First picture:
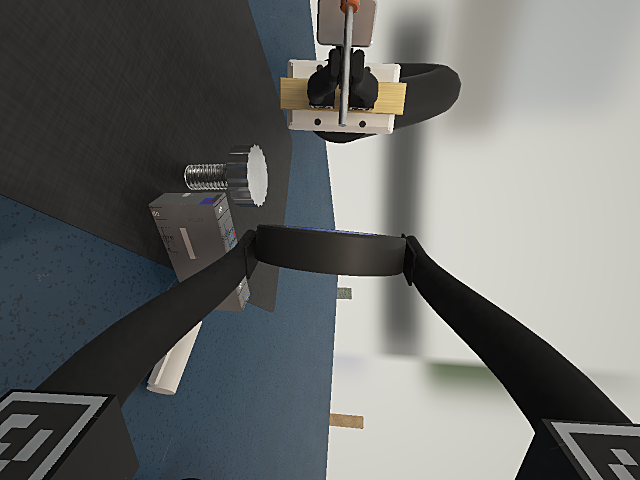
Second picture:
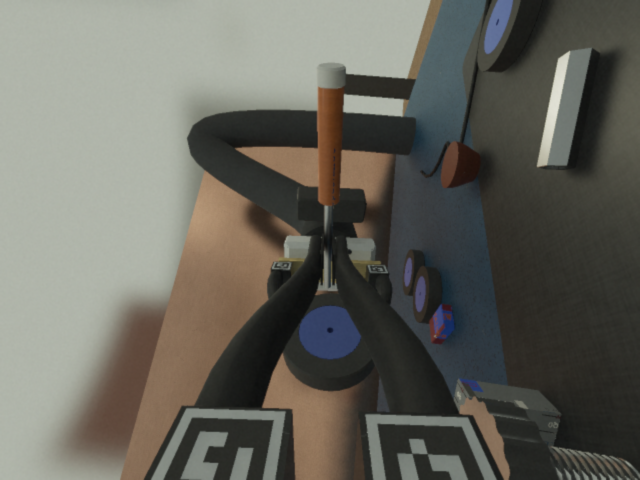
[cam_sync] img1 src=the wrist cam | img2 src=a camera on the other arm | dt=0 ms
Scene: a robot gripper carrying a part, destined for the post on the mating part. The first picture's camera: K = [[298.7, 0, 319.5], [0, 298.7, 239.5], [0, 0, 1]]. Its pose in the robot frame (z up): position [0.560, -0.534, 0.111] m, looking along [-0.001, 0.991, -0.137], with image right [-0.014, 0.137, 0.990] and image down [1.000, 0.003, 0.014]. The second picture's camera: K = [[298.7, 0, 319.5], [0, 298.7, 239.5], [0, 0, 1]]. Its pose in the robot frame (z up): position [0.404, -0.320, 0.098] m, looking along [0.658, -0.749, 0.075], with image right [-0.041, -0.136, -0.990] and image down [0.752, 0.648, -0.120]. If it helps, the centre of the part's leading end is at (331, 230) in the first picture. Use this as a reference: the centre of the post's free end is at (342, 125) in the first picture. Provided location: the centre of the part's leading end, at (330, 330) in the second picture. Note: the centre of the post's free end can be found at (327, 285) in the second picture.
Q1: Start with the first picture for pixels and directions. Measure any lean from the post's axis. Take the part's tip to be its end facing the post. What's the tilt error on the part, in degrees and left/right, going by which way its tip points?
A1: 2° right

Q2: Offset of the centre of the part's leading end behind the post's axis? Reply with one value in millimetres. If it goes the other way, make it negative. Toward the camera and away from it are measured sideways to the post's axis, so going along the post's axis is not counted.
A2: -4

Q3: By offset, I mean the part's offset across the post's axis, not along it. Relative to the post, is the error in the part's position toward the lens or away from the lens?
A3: Toward the lens

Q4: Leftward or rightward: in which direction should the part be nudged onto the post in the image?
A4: Rightward

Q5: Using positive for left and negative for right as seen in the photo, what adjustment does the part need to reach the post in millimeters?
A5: -2 mm

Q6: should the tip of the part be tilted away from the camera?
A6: yes
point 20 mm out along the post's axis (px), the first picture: (339, 174)
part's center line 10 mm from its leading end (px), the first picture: (328, 255)
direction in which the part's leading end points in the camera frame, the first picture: [0.10, -0.99, -0.06]
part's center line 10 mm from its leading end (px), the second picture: (330, 340)
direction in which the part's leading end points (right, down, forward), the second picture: [-0.04, -0.79, -0.61]
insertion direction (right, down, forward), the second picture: [-0.01, -0.76, -0.65]
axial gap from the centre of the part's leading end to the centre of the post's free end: 43 mm
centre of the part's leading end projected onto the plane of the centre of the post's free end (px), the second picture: (331, 279)
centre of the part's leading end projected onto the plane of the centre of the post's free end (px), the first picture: (338, 121)

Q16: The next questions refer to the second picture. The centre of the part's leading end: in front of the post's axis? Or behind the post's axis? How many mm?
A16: 4 mm behind

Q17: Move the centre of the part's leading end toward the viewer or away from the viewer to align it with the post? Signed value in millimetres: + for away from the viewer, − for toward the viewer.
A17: -4

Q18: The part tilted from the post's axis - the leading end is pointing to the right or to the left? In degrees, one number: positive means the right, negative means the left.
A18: -2

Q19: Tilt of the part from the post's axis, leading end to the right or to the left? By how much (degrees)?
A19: 2° left
